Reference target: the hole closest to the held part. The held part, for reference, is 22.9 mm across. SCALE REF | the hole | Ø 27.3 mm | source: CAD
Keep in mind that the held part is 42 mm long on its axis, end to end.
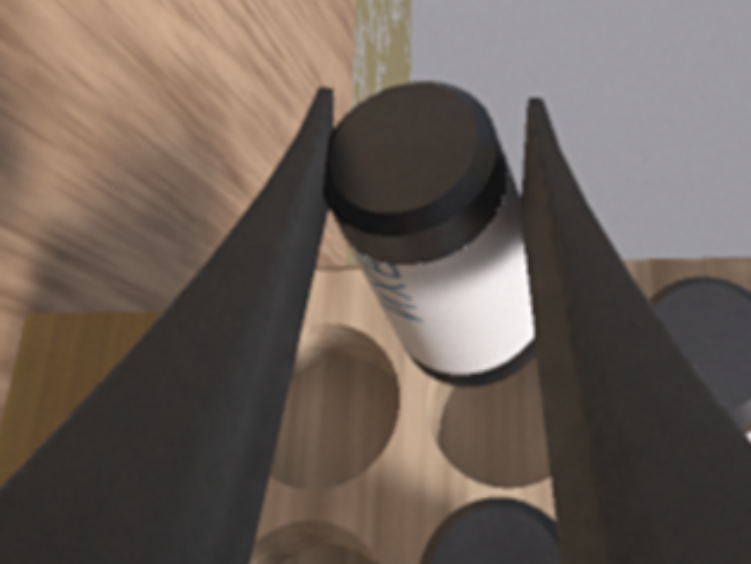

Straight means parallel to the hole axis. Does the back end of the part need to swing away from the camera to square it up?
No
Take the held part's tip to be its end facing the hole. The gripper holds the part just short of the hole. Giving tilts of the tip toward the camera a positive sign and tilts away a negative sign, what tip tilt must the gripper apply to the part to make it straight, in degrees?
-10°
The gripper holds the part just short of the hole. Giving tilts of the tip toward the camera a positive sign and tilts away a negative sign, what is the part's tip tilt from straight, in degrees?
+10°
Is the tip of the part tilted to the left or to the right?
The tip is tilted to the right.
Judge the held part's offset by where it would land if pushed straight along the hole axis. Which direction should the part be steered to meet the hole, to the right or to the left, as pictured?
It should be steered to the right.
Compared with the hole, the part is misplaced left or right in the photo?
Left
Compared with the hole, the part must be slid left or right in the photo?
Right
